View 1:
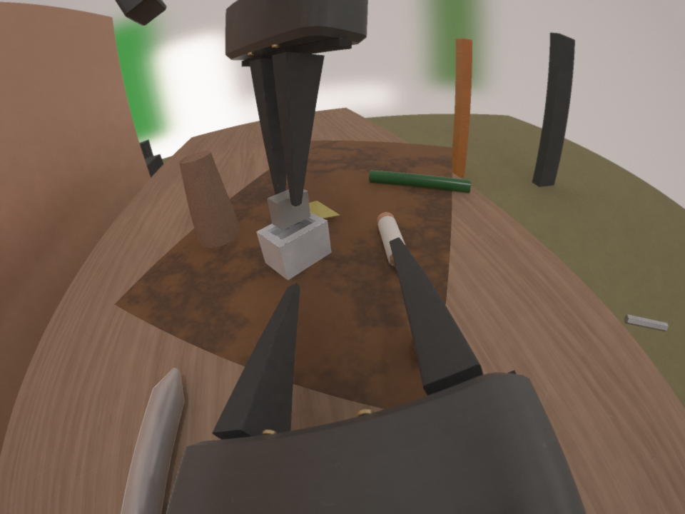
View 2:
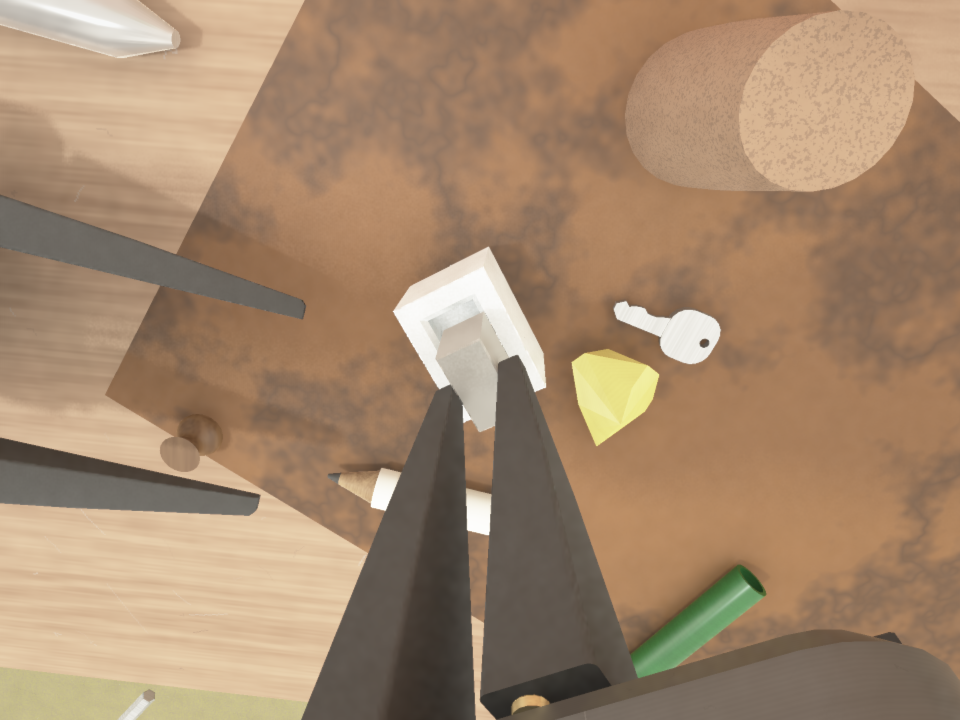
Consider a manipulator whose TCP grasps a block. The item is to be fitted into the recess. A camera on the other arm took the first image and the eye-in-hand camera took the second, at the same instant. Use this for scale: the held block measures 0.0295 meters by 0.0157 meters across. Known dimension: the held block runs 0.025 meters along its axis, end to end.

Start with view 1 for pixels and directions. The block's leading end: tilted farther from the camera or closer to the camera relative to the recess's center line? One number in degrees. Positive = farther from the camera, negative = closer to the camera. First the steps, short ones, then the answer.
If it were straight, the block would be seen about 61° from end-on
It's seen about 62° from end-on
Its rear end leans 62 - 61 = 1° farther from the camera, so its leading end points closer to the camera
Answer: -1
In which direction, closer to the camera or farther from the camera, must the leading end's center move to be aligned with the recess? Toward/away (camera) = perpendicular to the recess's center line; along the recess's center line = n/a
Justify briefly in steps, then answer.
View 1: leading end at [291, 220], recess at [291, 225]
View 2: leading end at [483, 355], recess at [470, 350]
Let g be the gap along the axis, d the offset away from view 1's camera, and s the offset to the right in view 1
s ≈ 0.8 mm
In view 1 it looks 4.1 mm out along the axis: 0.86 g + 0.5 d = 4.1
In view 2 it looks 4.7 mm across the axis (right is positive): 0.99 d + 0.17 s = 4.7
Solving: g = 2.1 mm, d = 4.6 mm
Answer: Closer
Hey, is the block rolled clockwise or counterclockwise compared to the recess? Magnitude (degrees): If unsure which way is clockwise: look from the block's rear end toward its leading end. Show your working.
Across its leading end, its midline runs from [277, 227] to [304, 214]
Matched to the recess, that would run from [277, 227] to [304, 214]
So it's rolled about 0°
Answer: 0°
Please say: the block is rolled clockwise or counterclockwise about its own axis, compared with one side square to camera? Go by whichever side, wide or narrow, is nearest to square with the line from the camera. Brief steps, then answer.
Across its leading end, its midline runs from [277, 227] to [304, 214]
Square to the camera, that would run from [275, 223] to [308, 218]
So it's rolled about 31° counterclockwise
Answer: Counterclockwise
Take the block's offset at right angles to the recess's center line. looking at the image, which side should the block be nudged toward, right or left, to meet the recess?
left
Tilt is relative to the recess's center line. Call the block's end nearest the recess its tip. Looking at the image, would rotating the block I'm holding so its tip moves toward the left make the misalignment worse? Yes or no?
Yes
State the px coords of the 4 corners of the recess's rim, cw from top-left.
[270, 230], [299, 214], [312, 221], [282, 238]
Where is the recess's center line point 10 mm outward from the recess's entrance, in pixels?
[289, 215]
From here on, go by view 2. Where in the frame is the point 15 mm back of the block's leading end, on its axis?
[481, 373]
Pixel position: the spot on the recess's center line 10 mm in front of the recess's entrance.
[468, 360]
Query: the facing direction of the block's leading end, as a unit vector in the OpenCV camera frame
[0.05, -0.41, 0.91]
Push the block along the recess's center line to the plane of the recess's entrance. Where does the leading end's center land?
[483, 353]
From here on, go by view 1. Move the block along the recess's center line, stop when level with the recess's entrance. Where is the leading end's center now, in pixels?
[291, 222]
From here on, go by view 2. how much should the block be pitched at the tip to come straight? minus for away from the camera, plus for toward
-2°
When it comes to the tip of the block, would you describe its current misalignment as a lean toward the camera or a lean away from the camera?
Toward
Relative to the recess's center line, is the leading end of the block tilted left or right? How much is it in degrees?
1° left
